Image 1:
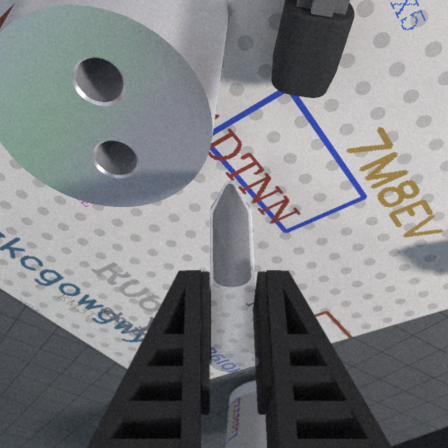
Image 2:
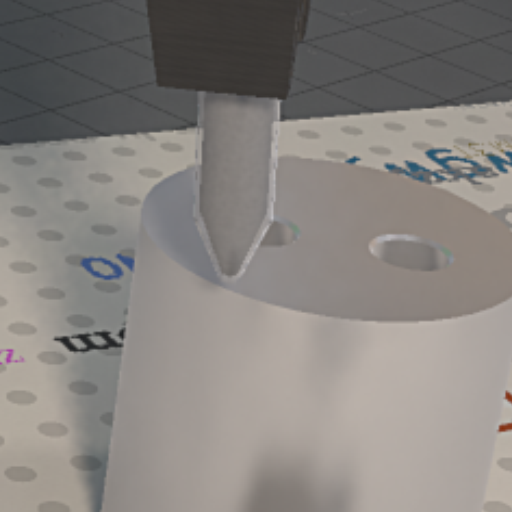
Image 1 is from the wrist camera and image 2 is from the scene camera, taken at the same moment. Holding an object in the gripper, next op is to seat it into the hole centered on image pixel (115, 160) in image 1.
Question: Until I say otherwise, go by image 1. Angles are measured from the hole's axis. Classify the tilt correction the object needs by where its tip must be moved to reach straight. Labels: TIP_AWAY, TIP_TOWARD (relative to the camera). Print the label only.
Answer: TIP_AWAY
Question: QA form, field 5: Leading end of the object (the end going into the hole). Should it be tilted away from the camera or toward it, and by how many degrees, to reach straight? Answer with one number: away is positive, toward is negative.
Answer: 3°
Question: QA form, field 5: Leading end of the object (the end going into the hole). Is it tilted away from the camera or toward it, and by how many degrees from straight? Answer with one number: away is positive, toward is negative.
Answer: -3°
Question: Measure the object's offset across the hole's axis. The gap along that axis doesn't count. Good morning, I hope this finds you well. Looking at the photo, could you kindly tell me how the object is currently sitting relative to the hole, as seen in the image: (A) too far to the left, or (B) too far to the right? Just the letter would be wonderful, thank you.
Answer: B
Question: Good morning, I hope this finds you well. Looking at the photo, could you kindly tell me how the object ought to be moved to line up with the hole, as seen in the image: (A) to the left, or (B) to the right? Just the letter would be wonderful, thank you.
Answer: A
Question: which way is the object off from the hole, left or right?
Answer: right
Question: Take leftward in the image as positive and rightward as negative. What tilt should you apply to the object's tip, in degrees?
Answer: -6°
